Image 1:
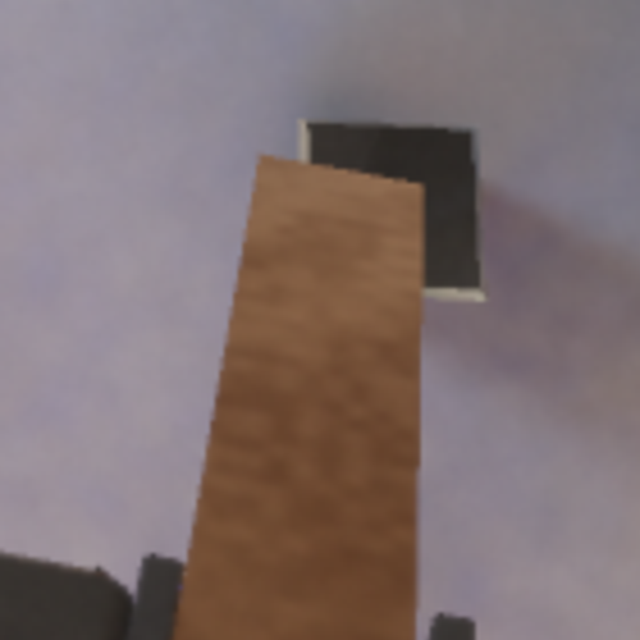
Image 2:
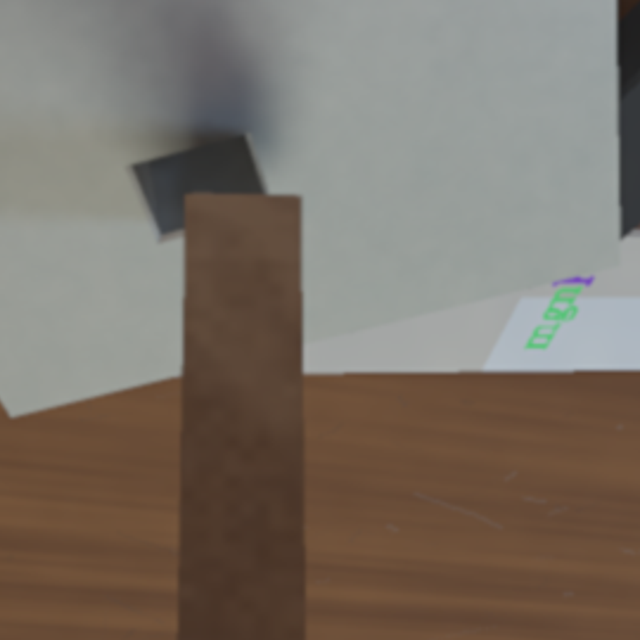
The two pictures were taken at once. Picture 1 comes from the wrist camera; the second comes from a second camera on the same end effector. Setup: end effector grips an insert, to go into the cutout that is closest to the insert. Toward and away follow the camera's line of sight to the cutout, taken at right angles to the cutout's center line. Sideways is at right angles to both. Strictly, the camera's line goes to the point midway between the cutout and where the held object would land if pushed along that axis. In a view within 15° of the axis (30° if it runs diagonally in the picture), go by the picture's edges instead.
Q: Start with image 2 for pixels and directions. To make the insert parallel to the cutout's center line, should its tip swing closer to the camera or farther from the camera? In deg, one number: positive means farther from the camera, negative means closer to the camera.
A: 1
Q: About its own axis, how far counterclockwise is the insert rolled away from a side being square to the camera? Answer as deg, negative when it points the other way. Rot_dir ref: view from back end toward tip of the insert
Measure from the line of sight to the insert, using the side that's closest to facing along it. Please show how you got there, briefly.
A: Across its tip, its midline runs from (193, 224) to (292, 225)
Square to the camera, that would run from (193, 224) to (292, 225)
So it's rolled about 0°
Answer: 0
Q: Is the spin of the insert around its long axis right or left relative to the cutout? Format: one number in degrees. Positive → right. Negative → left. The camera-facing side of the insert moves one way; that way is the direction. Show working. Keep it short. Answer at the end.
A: Across its tip, its midline runs from (193, 224) to (292, 225)
Matched to the cutout, that would run from (195, 231) to (291, 219)
So it's rolled about 12° right
Answer: 12
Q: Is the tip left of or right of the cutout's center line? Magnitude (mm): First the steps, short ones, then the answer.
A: Tip at (243, 225), cutout at (202, 190)
Gap along the axis ≈ 4.5 mm
Pushed straight in, it lands at (235, 181)
Its miss has a component of 34.1 px right
Scale that way ≈ 12.06 px/mm
Offset = 34.1 / 12.06 = 2.8 mm
Answer: 2.8 mm right
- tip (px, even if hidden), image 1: (328, 242)
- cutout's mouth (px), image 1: (392, 209)
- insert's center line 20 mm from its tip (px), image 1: (308, 429)
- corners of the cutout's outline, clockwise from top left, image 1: (305, 125), (471, 133), (479, 294), (314, 283)
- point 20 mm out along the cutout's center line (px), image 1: (322, 386)
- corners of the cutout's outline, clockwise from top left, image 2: (130, 168), (246, 137), (269, 211), (161, 239)
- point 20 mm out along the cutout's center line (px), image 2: (236, 394)
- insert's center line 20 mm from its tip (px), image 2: (242, 441)
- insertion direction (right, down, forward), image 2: [-0.15, -0.92, 0.37]
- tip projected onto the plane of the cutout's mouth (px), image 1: (343, 207)
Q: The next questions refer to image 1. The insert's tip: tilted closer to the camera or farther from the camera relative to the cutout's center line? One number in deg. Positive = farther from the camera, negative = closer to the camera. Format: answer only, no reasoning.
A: 4
